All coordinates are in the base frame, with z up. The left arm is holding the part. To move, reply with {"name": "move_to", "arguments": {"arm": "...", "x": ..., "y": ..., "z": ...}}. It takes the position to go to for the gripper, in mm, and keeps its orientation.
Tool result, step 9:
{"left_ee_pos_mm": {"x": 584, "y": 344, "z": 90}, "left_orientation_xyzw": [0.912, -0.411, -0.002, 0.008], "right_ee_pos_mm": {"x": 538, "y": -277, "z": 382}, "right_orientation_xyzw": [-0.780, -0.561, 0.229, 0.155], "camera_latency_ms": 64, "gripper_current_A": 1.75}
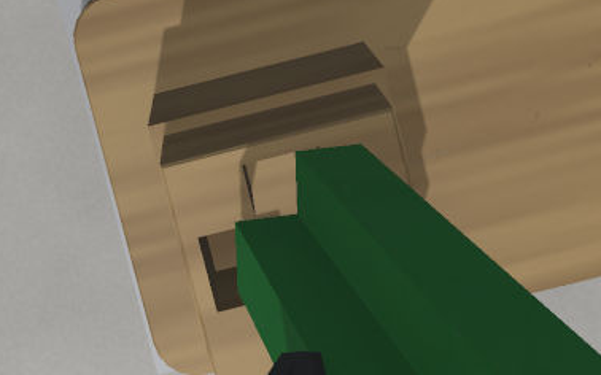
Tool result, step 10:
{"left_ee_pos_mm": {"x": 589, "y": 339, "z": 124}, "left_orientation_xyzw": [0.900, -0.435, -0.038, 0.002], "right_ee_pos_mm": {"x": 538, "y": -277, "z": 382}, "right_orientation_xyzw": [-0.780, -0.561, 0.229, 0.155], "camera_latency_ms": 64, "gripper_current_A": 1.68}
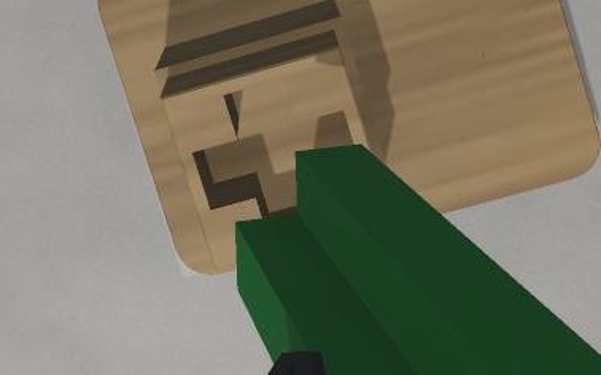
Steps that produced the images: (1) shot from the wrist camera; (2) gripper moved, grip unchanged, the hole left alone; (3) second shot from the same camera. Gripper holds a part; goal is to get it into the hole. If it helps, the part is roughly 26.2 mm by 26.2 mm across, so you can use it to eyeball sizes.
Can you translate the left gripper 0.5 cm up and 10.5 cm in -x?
{"name": "move_to", "arguments": {"arm": "left", "x": 484, "y": 339, "z": 129}}
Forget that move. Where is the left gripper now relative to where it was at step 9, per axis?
{"x": 5, "y": -5, "z": 34}
